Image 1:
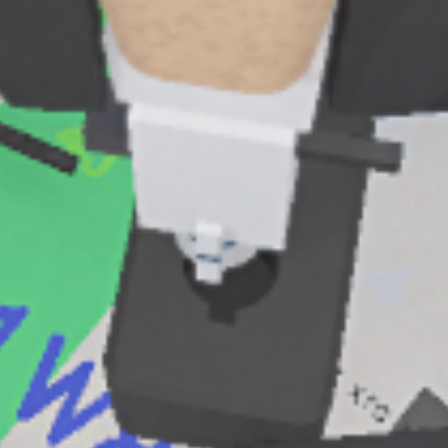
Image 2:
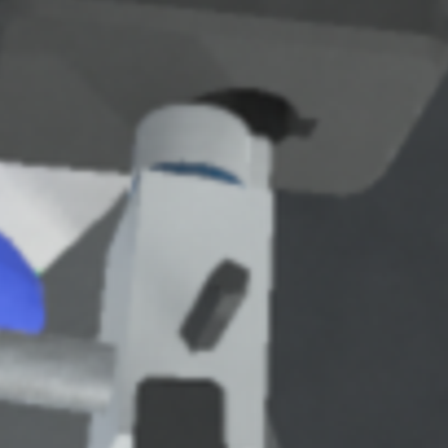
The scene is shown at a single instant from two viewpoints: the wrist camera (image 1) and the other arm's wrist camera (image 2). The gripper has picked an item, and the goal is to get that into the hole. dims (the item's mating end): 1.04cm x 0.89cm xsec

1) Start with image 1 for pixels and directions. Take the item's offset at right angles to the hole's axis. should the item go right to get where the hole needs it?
yes

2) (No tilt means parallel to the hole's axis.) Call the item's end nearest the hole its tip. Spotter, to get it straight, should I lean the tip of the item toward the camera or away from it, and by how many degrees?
Away from the camera, 5°

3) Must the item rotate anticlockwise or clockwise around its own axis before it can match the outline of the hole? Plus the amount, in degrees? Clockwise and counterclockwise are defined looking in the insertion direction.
Anticlockwise, 1°

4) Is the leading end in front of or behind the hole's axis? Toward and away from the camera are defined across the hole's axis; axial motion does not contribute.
Behind

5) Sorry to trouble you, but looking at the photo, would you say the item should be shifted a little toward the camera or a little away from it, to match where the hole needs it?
toward

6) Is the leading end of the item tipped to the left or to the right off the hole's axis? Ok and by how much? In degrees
Right, 1°
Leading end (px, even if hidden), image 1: [219, 228]
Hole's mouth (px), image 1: [231, 263]
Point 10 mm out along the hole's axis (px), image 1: [233, 227]
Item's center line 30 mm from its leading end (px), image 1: [220, 69]
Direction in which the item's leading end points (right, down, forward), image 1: [0.01, 0.44, 0.90]
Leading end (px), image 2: [193, 134]
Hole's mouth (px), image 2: [238, 121]
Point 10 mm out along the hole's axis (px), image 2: [243, 234]
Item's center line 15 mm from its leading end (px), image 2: [181, 307]
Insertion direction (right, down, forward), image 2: [-0.02, -0.84, 0.54]
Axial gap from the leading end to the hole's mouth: 0.5 mm
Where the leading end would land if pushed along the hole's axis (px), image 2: [193, 129]
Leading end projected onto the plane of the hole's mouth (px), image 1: [219, 230]
